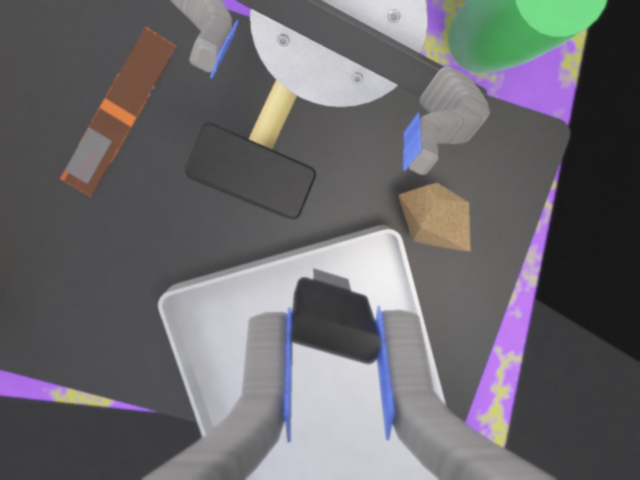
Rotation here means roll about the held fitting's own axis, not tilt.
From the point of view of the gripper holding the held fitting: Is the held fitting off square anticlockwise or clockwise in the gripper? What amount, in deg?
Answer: 18° clockwise
